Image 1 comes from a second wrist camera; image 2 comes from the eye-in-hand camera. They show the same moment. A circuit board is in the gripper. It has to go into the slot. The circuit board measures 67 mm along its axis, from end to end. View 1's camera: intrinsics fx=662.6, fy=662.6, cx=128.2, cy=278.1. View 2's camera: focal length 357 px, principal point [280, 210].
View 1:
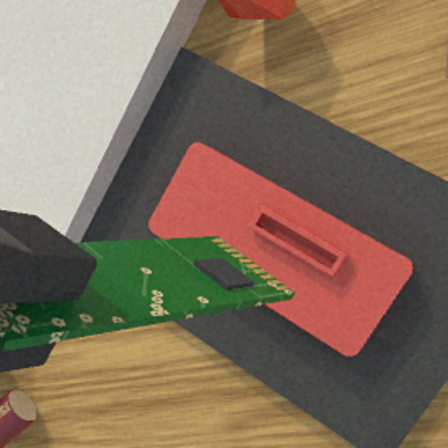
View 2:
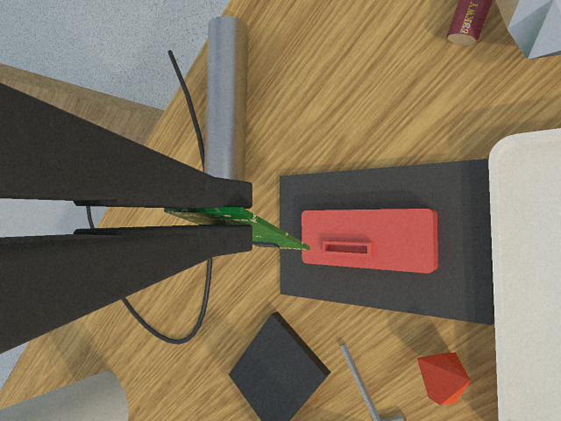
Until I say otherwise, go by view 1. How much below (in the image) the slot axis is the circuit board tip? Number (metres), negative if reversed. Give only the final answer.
0.0061
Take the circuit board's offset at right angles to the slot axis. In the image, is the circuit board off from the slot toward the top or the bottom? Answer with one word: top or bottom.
bottom
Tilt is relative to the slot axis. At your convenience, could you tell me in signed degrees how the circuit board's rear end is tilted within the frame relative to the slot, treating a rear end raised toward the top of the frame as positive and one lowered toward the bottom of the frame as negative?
-3°
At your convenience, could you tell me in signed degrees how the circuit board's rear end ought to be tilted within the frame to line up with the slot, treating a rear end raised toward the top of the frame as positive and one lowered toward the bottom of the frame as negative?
+3°
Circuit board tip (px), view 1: [253, 266]
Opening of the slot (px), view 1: [295, 240]
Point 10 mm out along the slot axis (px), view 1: [288, 239]
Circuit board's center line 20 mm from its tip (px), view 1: [190, 273]
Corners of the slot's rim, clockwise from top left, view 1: [262, 212], [338, 257], [330, 269], [254, 224]
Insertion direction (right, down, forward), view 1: [0.43, -0.04, 0.90]
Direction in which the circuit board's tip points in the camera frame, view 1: [0.71, -0.07, 0.70]
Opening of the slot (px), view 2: [345, 248]
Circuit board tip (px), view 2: [284, 246]
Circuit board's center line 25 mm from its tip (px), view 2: [262, 237]
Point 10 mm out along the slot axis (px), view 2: [337, 250]
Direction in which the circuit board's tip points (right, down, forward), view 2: [0.31, 0.23, 0.92]
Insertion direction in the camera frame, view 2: [0.57, 0.01, 0.82]
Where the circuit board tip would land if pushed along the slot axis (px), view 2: [337, 239]
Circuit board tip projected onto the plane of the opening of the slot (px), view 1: [301, 262]
